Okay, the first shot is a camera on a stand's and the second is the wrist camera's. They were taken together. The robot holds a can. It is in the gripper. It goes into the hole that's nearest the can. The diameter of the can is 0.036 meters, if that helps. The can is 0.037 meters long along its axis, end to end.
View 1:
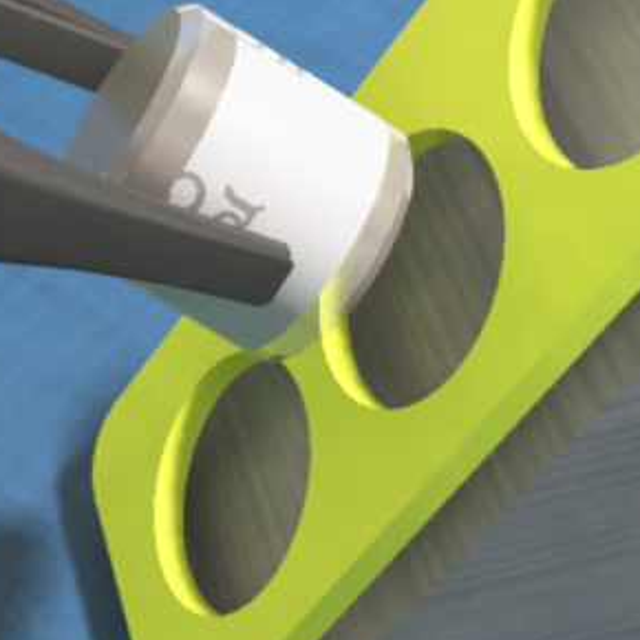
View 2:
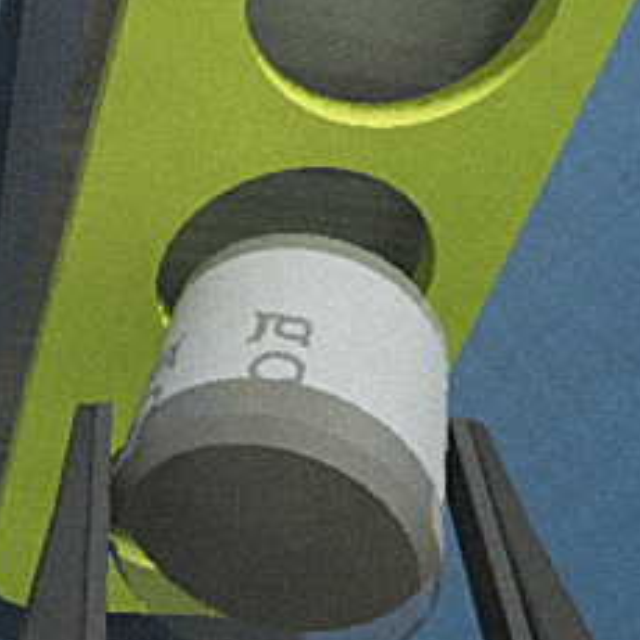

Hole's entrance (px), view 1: [407, 267]
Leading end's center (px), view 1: [341, 252]
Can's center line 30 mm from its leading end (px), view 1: [156, 140]
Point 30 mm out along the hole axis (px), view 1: [229, 215]
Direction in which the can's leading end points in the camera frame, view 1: [0.82, 0.50, 0.26]
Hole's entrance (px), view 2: [297, 279]
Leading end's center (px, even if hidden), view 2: [307, 341]
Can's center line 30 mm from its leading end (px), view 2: [274, 514]
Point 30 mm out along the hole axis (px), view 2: [346, 457]
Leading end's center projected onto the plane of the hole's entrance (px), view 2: [292, 284]
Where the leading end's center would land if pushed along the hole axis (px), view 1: [402, 270]

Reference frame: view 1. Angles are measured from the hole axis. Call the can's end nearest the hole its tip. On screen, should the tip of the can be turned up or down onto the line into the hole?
up

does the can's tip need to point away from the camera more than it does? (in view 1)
yes

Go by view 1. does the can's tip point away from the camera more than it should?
no

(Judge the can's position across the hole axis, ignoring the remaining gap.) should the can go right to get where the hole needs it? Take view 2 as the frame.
yes

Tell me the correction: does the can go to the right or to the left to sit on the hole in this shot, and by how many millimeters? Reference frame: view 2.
To the right, 0.8 millimeters

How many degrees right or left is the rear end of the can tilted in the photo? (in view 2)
16° left.

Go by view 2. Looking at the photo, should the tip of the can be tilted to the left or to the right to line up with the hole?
To the left.
